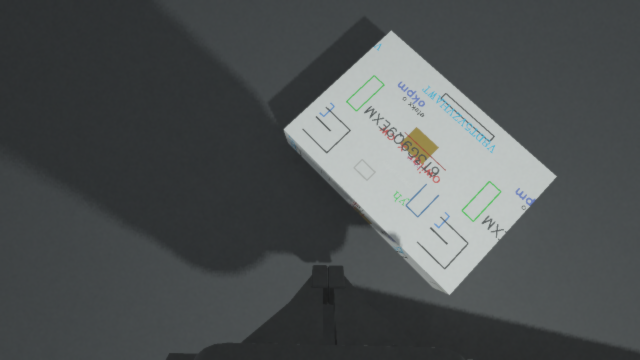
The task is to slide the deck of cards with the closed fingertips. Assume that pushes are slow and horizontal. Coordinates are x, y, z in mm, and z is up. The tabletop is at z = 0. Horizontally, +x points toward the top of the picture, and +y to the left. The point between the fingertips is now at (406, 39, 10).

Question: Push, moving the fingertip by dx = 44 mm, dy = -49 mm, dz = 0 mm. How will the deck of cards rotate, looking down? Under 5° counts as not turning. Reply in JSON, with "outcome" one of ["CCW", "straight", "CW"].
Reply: {"outcome": "CCW"}
